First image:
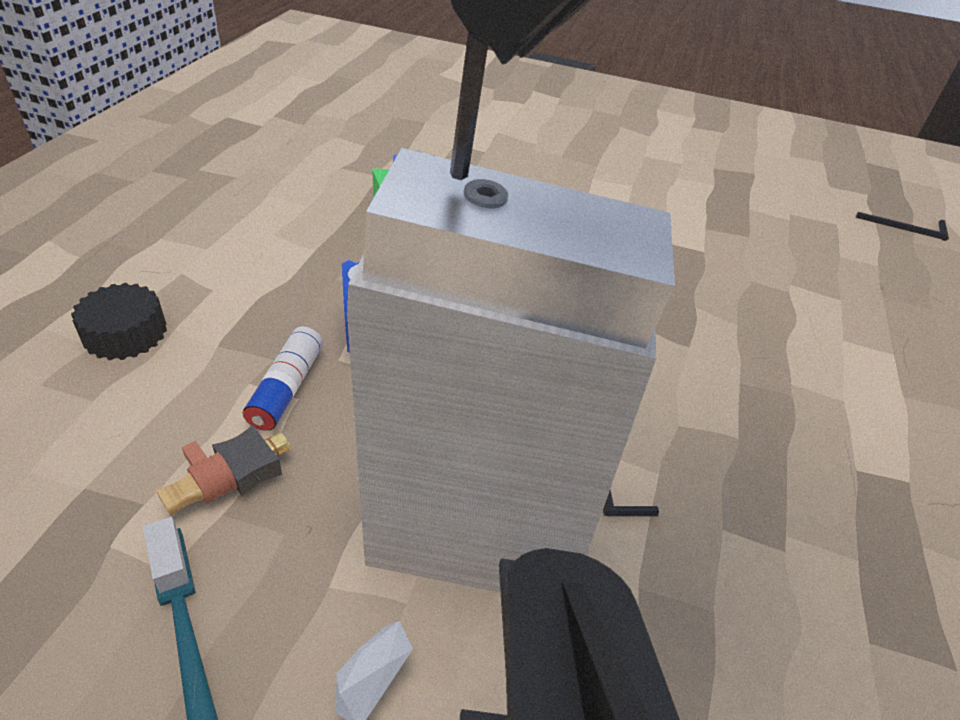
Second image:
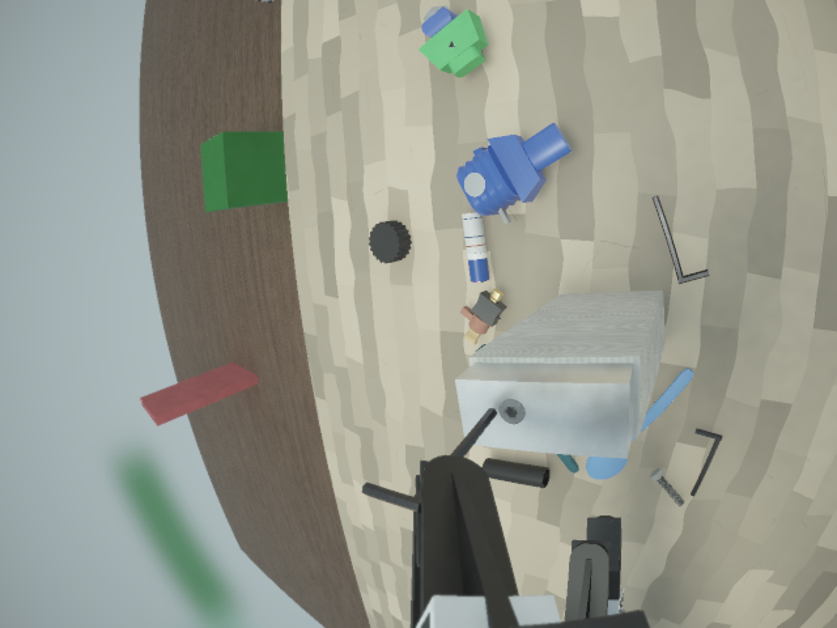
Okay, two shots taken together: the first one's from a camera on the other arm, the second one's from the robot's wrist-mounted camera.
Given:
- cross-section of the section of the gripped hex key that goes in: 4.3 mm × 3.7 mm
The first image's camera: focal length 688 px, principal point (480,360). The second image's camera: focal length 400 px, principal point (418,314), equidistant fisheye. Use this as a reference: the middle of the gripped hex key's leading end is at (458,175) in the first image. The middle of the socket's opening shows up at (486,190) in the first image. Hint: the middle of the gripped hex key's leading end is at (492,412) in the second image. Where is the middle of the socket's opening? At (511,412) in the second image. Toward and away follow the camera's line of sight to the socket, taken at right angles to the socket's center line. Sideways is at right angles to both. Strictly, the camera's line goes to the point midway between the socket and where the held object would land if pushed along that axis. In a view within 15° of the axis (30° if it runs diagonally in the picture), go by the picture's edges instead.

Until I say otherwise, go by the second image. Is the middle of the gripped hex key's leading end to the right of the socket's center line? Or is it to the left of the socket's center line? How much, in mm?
left, 6 mm
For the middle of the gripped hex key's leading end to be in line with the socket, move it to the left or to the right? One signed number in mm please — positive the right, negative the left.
6
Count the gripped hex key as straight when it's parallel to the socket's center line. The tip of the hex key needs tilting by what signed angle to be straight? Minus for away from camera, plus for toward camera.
-3°
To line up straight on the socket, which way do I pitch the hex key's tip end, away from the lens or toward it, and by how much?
Away from the lens, 3°
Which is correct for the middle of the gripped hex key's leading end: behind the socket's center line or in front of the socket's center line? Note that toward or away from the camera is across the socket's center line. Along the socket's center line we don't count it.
behind
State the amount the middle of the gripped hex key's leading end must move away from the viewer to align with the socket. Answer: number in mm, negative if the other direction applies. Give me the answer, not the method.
-4
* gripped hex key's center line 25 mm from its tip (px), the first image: (474,67)
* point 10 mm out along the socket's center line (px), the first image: (494,149)
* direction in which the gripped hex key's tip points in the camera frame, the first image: [-0.14, 0.66, 0.74]
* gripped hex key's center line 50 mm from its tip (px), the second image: (420,498)
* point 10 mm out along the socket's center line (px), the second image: (500,425)
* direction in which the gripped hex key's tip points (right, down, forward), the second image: [0.54, -0.32, 0.78]
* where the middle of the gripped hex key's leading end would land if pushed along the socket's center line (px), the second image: (494,410)
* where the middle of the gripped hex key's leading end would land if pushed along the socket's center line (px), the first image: (457,181)
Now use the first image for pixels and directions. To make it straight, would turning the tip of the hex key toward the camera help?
Yes
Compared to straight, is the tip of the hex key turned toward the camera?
No
